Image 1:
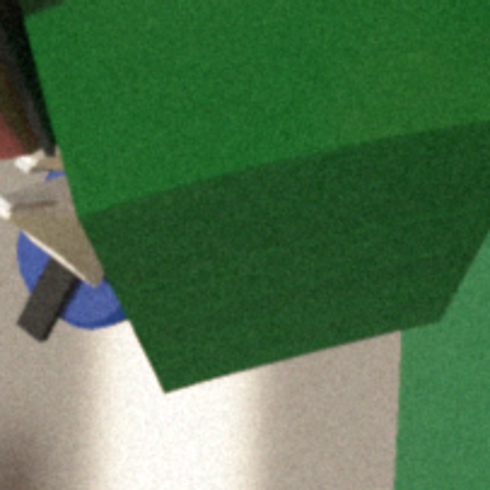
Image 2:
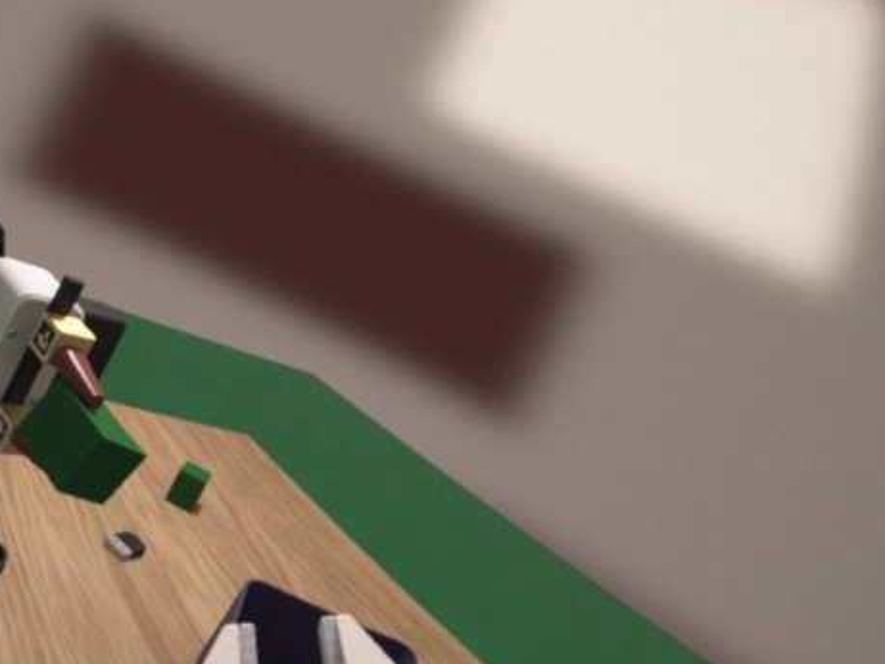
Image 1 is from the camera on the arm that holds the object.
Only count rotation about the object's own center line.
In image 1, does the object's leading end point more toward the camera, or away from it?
Away
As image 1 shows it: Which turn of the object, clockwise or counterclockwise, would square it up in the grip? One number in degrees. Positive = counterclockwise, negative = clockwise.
-15.2
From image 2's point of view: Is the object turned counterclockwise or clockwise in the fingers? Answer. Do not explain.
Clockwise
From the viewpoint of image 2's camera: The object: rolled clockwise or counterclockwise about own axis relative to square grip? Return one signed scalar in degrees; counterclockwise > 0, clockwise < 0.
-15.2
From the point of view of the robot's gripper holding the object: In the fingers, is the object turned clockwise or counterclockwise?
Counterclockwise
